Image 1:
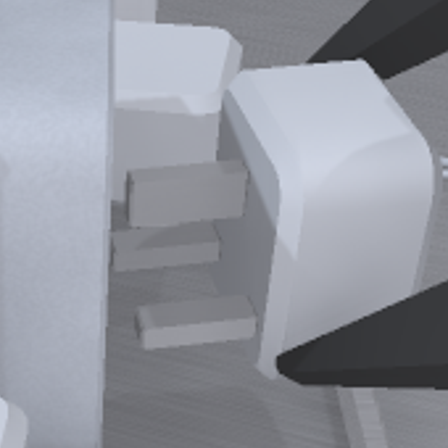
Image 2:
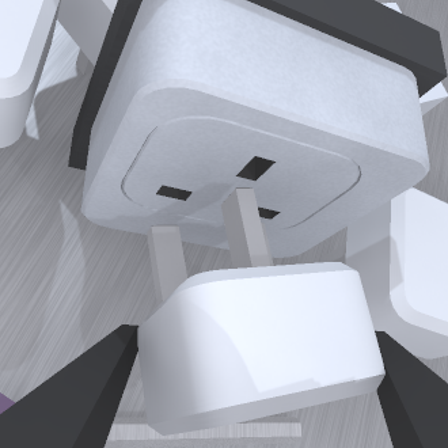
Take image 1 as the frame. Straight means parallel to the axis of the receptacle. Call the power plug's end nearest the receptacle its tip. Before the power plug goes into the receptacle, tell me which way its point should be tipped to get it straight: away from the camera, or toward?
Away

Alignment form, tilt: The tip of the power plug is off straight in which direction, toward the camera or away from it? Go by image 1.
The tip is off straight by 10° toward the camera.

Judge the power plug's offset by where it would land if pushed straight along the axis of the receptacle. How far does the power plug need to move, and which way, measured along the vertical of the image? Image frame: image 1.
6.1 mm toward the top

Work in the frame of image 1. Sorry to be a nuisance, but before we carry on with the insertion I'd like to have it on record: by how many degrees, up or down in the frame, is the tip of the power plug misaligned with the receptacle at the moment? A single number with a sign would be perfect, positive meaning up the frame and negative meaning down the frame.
-7°

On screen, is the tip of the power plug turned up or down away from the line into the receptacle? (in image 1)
down

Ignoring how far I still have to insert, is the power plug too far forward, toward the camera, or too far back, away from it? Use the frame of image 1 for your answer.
It's too far back.

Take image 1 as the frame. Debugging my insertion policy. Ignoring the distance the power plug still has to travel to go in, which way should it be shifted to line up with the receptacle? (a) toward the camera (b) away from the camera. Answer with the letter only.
a

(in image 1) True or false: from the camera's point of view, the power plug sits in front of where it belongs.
False
